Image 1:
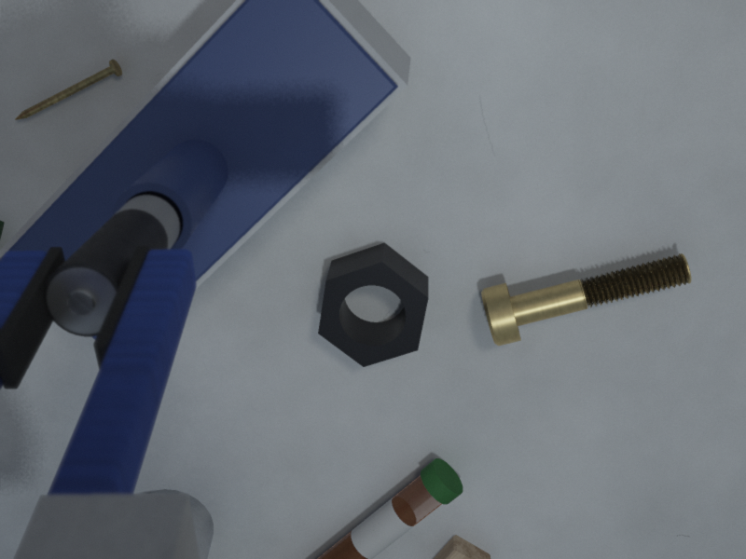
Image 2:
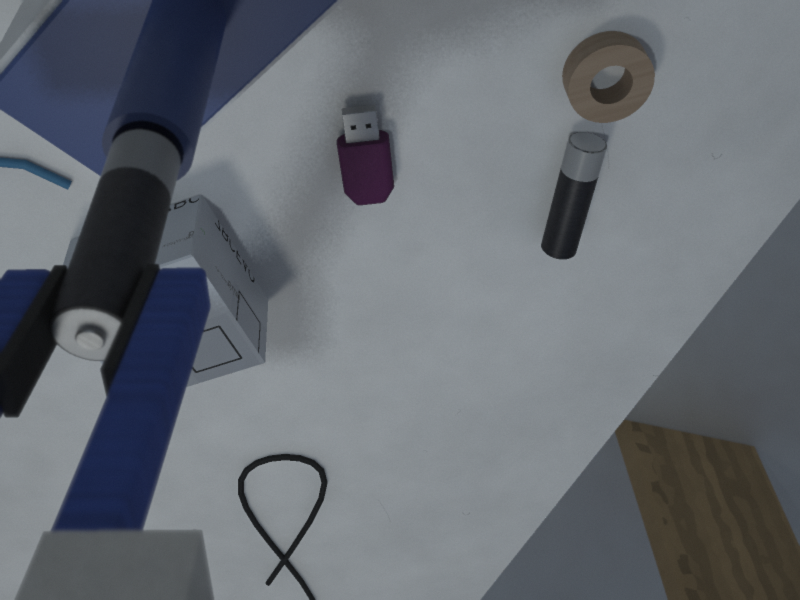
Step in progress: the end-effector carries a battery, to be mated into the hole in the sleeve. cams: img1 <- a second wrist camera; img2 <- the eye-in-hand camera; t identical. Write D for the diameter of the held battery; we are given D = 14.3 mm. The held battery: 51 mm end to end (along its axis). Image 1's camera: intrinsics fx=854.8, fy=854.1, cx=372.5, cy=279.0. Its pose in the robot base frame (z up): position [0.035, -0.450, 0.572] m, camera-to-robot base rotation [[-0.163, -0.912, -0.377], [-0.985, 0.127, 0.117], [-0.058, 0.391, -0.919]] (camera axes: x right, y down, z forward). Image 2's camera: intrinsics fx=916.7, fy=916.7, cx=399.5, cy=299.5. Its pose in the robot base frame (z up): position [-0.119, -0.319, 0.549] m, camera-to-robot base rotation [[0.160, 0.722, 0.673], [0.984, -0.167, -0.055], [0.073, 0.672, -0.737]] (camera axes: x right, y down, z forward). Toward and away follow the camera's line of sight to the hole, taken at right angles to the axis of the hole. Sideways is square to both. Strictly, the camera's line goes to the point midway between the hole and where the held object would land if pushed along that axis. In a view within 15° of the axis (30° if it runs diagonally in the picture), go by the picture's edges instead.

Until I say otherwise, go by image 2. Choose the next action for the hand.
It's lined up and straight, so guide it straight in.
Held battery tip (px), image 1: [149, 224]
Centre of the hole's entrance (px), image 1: [152, 221]
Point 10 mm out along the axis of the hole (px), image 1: [141, 233]
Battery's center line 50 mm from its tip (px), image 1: [82, 301]
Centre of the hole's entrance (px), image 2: [148, 150]
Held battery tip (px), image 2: [145, 157]
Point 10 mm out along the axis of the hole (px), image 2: [138, 179]
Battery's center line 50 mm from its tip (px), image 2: [91, 335]
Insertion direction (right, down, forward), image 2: [-0.01, -0.72, 0.70]
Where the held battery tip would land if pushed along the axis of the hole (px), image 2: [148, 149]
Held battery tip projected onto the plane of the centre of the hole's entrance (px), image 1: [152, 221]
